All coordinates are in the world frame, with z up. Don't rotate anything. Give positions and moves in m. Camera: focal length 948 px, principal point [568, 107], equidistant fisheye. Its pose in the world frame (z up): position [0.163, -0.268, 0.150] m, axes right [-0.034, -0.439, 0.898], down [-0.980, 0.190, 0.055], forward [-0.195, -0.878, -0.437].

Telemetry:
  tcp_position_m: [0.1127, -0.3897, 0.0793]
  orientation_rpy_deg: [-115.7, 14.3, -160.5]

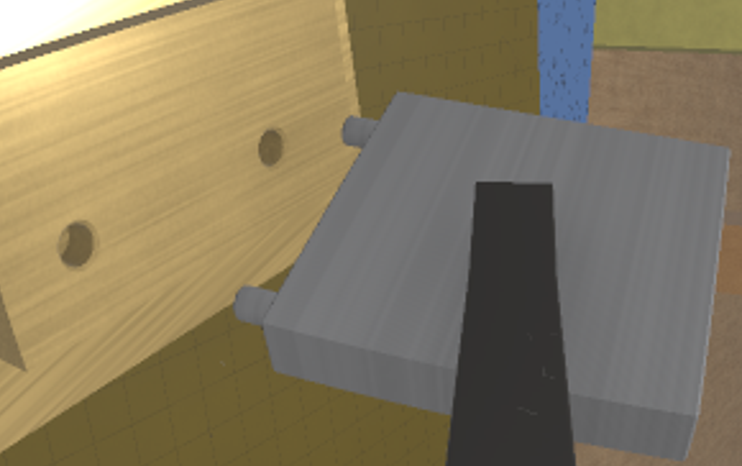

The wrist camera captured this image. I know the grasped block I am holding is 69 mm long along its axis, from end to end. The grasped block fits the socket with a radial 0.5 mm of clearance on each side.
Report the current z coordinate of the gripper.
0.0793
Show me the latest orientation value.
[-115.7, 14.3, -160.5]
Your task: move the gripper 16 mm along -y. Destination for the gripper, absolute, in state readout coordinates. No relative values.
[0.1127, -0.4057, 0.0793]
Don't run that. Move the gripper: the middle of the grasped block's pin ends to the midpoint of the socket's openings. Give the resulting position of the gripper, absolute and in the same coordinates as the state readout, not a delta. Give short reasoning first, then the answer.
Now at [0.1127, -0.3897, 0.0793]
Move by [0.0052, 0.0147, -0.0112]
x: 0.1127 + 0.0052 = 0.1179
y: -0.3897 + 0.0147 = -0.3750
z: 0.0793 - 0.0112 = 0.0681
Answer: [0.1179, -0.3750, 0.0681]
